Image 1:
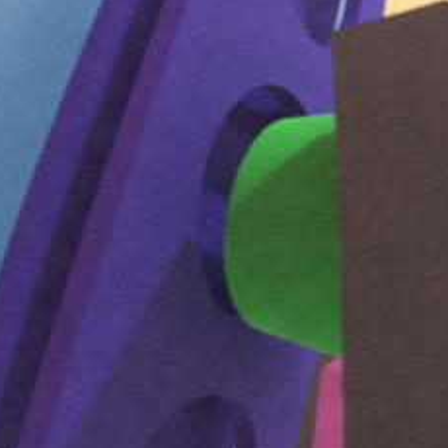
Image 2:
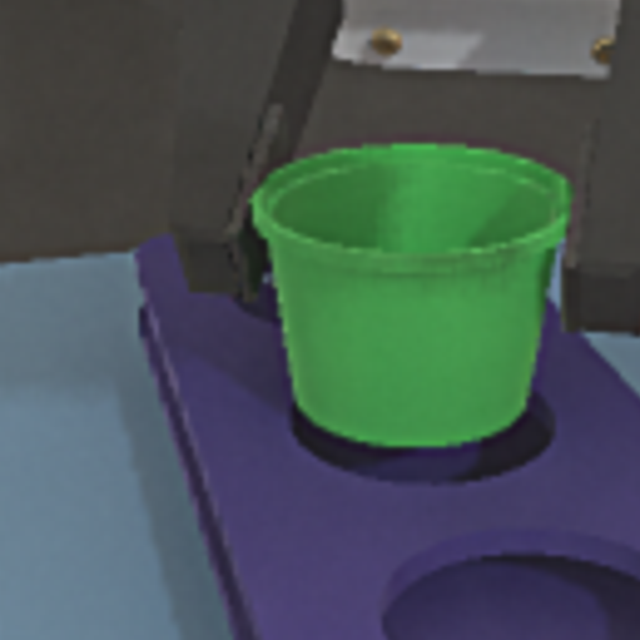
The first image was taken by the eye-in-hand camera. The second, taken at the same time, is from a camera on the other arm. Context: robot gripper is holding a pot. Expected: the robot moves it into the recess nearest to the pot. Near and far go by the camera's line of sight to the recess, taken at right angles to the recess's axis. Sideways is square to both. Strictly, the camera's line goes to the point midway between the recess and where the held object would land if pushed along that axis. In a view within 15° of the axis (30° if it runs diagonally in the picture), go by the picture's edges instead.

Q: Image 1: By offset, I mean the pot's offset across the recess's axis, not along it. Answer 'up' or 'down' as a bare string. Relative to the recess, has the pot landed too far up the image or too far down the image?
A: down

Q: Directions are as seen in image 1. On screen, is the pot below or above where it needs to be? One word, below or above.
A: below
